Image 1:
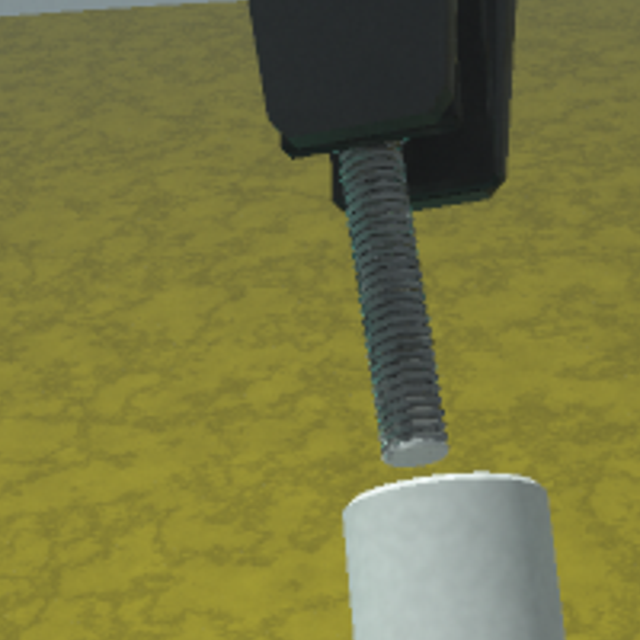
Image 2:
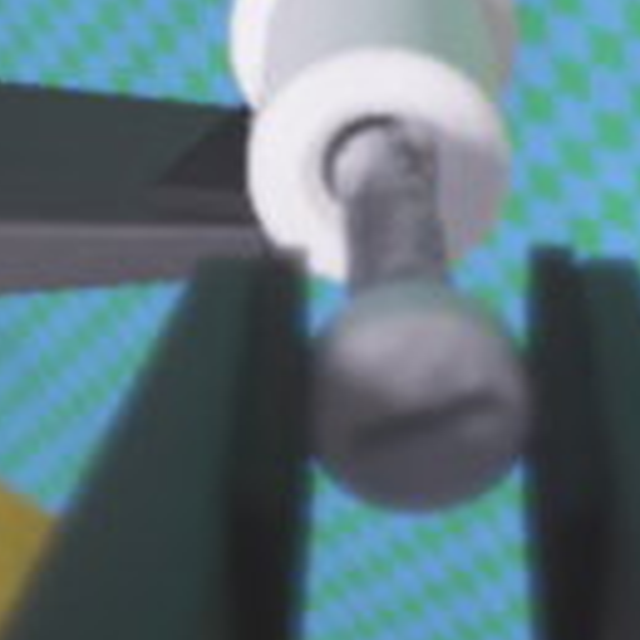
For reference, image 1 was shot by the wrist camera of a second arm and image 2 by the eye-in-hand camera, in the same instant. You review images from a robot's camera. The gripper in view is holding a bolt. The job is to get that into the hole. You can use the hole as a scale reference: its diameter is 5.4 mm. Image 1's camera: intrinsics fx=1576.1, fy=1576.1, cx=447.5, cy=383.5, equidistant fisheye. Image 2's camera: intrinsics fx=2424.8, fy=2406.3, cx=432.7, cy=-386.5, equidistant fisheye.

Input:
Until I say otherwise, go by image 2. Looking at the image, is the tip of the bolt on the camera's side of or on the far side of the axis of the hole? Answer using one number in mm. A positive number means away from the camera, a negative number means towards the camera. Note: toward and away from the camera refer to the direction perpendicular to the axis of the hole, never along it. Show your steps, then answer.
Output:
Image 2: tip at (382, 170), hole at (380, 174)
Image 1: tip at (416, 456), hole at (444, 498)
Let g be the gap along the axis, d the offset away from image 2's camera, and s the offset to the right in image 2
s ≈ 0.1 mm
In image 2 it looks -0.2 mm out along the axis: 0.39 g + 0.92 d = -0.2
In image 1 it looks 2.5 mm out along the axis: 0.97 g + 0.05 d - 0.23 s = 2.5
Solving: g = 2.7 mm, d = -1.3 mm
Final answer: -1.3
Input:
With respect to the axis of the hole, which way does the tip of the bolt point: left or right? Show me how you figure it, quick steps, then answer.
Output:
Tip at (382, 170)
20 mm back along its center line: (411, 361)
If it were straight, that would be at (391, 392)
The difference has a component of 20.8 px right
At about 28.97 px/mm, that's 20.8 / 28.97 = 0.7 mm
Its rear end leans asin(0.7 / 20) = 2° that way, so its tip points left
Final answer: Left
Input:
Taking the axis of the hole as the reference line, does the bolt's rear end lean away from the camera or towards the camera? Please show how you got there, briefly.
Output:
If it were straight, the bolt would be seen about 23° from end-on
It's seen about 20° from end-on
Its rear end leans 23 - 20 = 3° towards the camera, so its tip points away from the camera
Final answer: Towards
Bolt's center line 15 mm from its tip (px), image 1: (380, 219)
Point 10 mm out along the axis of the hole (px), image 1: (426, 329)
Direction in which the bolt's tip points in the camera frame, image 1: [0.15, 0.92, -0.35]
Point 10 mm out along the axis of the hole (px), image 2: (384, 272)
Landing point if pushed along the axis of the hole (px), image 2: (381, 146)
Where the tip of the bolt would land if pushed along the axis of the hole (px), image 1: (421, 502)
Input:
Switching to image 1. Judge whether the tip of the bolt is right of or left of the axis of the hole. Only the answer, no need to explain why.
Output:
Left
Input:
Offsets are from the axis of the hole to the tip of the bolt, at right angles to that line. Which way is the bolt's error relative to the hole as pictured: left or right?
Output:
Left
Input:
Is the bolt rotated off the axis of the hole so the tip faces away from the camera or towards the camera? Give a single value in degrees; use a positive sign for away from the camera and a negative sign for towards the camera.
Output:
-3
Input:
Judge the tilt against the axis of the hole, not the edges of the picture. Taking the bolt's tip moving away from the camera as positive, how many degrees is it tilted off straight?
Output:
-3°
